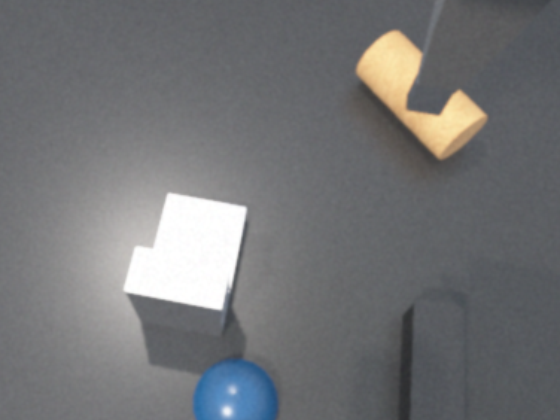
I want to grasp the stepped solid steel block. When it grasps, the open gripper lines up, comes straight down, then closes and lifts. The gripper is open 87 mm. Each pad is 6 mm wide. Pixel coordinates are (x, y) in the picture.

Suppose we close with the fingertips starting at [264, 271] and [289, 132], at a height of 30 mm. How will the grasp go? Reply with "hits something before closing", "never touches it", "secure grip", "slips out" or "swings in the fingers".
never touches it
